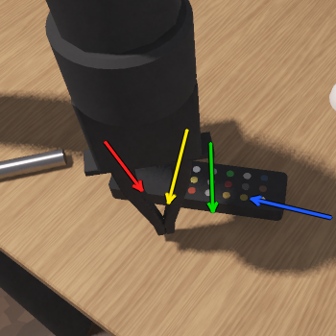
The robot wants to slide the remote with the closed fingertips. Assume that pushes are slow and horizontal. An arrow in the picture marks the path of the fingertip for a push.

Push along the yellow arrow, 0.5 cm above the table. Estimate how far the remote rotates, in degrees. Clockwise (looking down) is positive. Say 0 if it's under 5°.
-31

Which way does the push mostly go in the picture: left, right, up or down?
down
